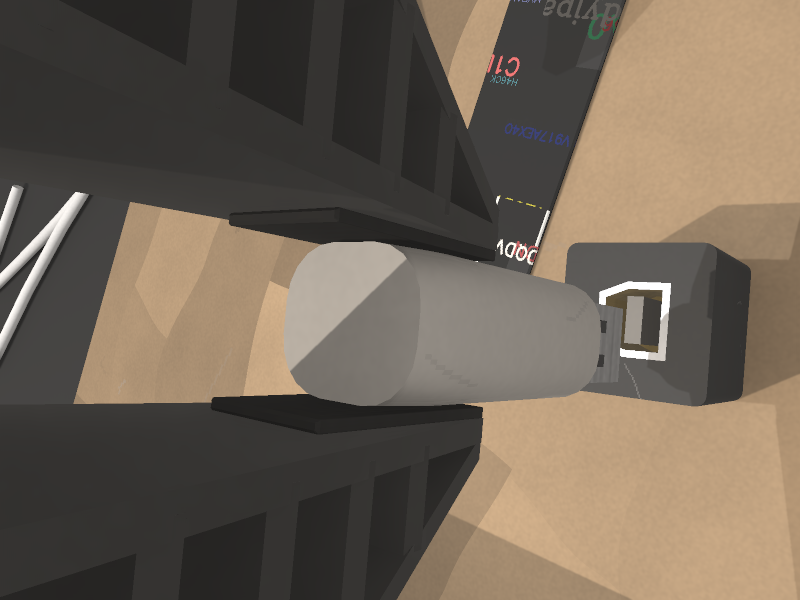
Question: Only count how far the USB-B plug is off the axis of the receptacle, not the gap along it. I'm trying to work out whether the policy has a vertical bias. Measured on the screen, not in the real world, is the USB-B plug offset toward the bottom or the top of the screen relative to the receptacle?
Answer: Bottom
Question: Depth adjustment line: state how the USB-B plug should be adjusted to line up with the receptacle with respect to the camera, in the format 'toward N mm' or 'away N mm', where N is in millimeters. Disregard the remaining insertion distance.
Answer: away 1.5 mm
